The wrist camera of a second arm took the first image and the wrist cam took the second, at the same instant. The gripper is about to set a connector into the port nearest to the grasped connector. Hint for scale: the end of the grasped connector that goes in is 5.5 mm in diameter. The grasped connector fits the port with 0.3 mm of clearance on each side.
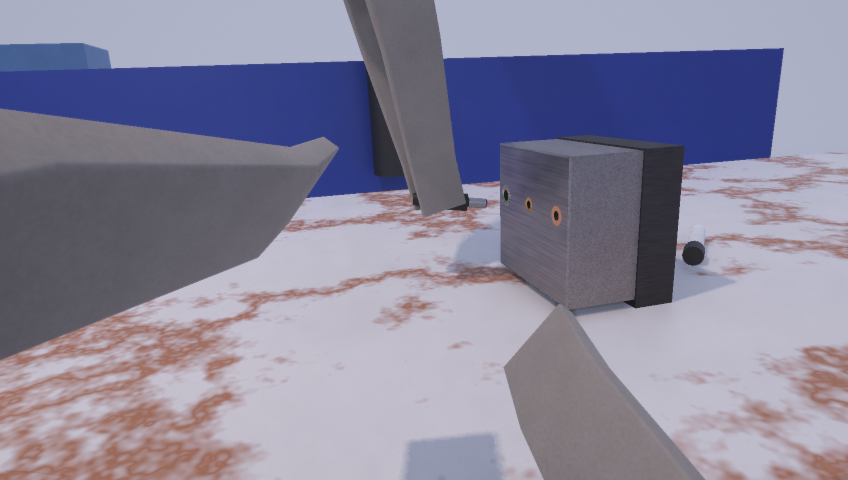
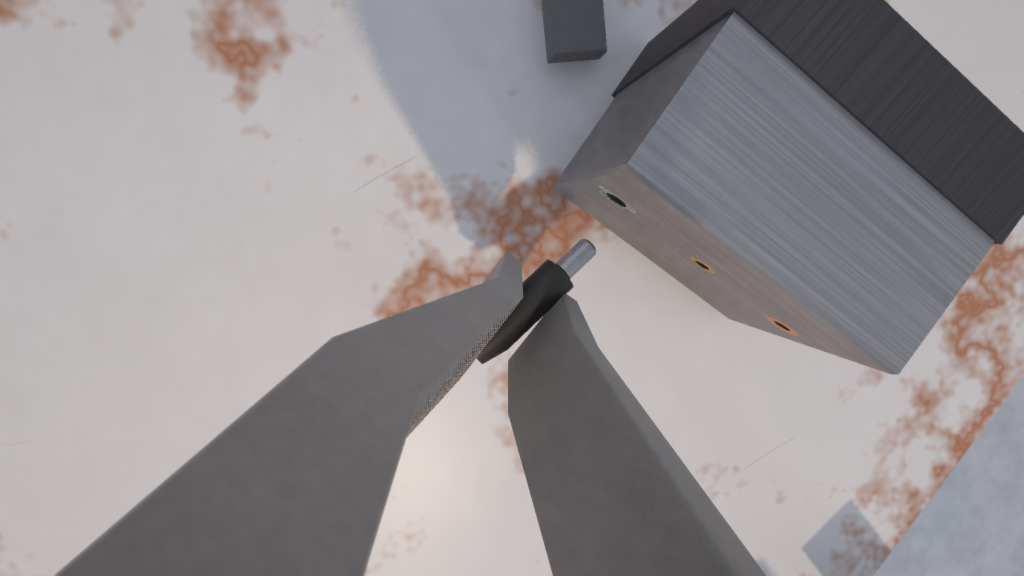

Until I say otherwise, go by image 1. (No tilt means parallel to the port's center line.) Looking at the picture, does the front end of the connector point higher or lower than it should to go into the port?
lower
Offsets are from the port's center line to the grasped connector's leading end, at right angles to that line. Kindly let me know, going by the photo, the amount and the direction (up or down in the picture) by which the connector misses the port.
Down, 3.5 mm
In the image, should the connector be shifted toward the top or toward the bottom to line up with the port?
Toward the top
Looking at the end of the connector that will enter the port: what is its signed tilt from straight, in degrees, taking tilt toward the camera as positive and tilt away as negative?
12°
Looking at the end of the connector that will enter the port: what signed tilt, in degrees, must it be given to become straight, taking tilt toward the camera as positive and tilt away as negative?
-12°
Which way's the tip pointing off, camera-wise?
Toward the camera.
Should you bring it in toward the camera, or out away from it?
Out away from it
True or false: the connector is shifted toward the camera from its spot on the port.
True
